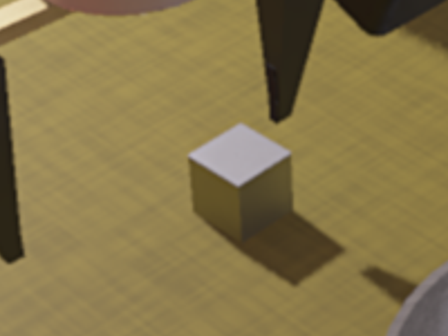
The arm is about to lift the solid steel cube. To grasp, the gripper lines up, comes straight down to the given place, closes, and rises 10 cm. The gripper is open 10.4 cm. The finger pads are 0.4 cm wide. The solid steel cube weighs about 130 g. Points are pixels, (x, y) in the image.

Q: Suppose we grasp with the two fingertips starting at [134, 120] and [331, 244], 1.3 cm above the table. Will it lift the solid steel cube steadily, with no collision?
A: Yes
